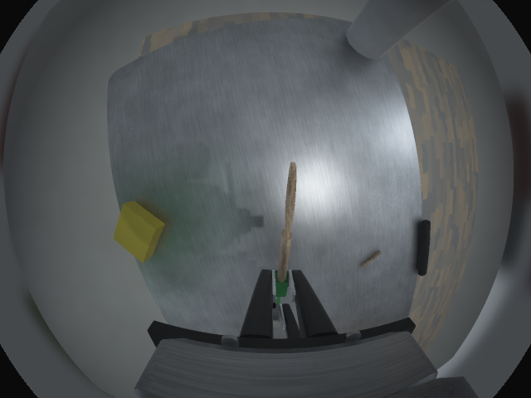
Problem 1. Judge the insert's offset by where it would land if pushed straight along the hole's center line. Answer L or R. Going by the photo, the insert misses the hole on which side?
R

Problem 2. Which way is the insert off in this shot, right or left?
It's off to the right.

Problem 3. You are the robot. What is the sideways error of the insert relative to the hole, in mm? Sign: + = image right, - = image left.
+2.3 mm

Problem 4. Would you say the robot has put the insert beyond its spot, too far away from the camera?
No
